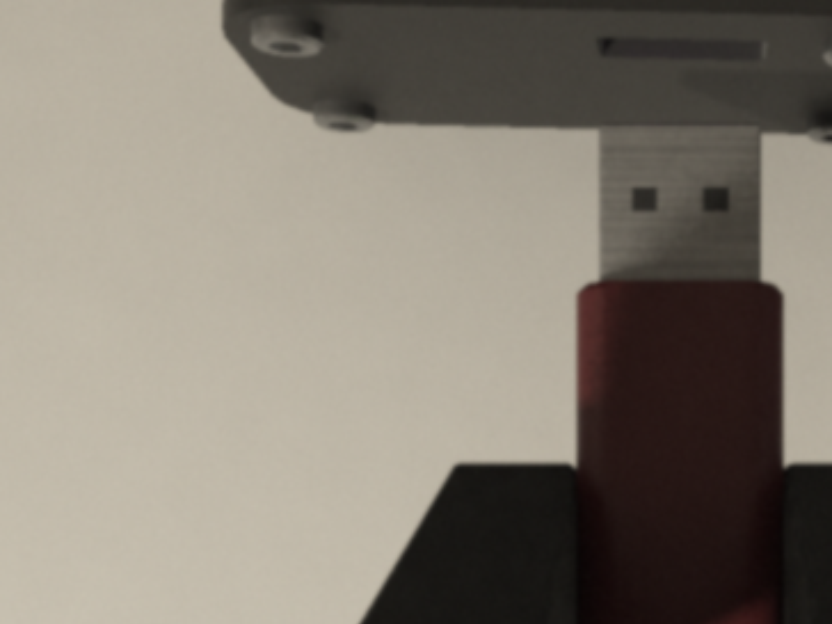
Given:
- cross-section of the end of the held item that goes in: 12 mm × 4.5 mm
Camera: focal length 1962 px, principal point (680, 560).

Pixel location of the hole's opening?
(681, 49)

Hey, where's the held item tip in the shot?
(680, 130)

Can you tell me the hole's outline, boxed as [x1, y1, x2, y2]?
[596, 37, 767, 61]

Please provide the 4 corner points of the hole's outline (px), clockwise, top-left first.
(596, 37), (767, 41), (764, 61), (599, 57)

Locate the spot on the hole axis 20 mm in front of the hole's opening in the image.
(674, 312)

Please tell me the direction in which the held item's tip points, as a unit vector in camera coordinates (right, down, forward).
[0.00, -1.00, 0.03]

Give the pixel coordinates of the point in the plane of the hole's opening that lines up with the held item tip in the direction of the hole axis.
(682, 46)

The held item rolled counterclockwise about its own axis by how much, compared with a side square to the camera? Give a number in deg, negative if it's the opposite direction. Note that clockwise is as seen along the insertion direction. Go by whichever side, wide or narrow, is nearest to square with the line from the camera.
0

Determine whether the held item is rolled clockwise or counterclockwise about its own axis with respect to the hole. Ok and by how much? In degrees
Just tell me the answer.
clockwise, 1°
